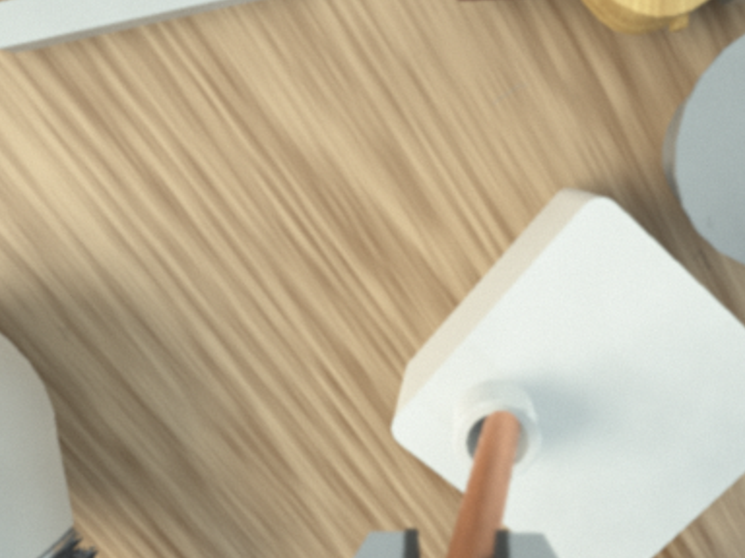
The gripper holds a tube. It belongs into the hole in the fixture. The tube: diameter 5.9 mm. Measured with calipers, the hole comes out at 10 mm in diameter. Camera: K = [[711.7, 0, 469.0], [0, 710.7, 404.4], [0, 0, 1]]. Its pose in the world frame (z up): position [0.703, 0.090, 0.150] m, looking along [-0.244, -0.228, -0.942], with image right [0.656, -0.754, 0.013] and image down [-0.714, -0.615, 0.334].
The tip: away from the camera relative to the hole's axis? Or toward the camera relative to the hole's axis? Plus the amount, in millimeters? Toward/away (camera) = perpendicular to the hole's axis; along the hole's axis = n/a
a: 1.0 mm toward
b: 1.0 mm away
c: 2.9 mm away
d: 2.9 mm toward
d

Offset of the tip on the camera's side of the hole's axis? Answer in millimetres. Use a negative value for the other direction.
2.9

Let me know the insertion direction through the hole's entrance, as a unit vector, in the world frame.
[0.00, 0.00, -1.00]

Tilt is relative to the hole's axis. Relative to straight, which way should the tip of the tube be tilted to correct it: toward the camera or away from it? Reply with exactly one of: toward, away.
away

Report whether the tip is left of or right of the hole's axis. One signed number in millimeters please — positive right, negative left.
1.1

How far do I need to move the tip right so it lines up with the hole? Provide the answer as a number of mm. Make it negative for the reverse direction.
-1.1

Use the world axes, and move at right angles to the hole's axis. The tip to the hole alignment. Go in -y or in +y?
-y
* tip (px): (502, 426)
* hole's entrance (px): (497, 442)
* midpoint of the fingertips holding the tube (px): (456, 548)
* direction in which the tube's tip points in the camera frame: [0.16, -0.47, 0.87]

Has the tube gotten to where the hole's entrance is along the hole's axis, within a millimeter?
yes
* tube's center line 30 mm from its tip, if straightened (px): (516, 519)
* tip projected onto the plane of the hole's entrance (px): (501, 424)
